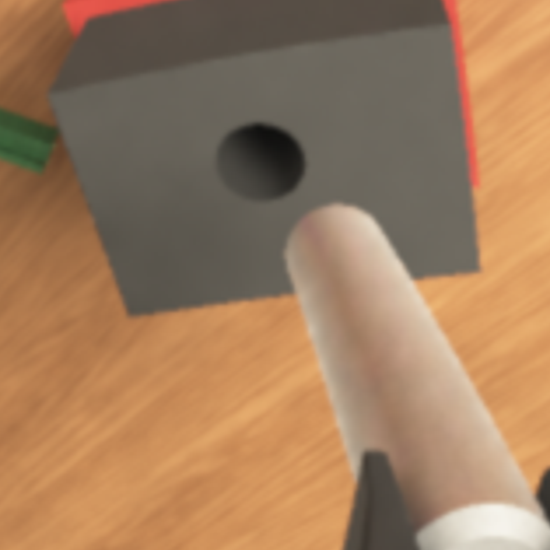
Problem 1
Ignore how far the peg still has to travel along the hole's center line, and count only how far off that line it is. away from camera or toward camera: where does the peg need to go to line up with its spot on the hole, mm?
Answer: away from camera, 8.7 mm
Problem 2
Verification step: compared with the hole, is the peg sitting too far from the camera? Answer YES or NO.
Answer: NO
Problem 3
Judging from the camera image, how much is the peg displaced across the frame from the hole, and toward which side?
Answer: 14.4 mm toward the right
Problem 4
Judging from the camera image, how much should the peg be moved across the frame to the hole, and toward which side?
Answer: 14.4 mm toward the left
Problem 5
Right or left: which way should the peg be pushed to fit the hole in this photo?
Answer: It should be pushed to the left.
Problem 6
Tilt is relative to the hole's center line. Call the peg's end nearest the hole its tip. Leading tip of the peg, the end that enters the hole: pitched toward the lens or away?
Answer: Away
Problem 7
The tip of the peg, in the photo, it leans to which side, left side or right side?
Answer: left
